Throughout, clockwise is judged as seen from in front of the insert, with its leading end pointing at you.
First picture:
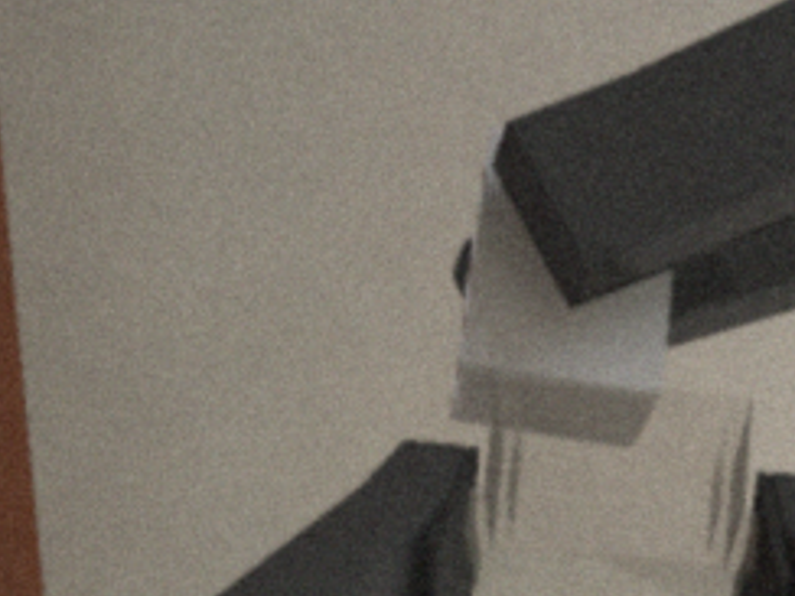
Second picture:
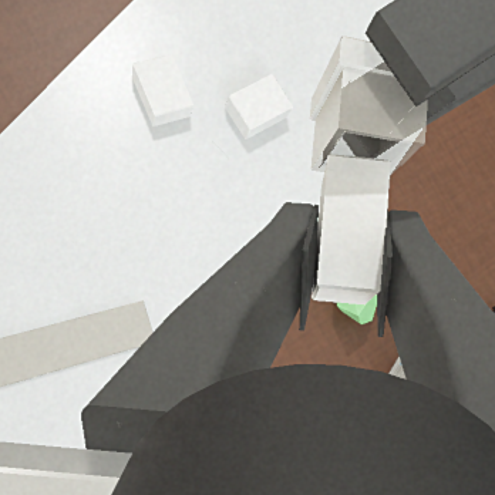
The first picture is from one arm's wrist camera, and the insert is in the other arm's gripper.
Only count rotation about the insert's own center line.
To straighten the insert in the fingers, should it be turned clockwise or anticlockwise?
clockwise
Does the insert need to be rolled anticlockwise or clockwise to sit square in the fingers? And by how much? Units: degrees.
clockwise, 5°
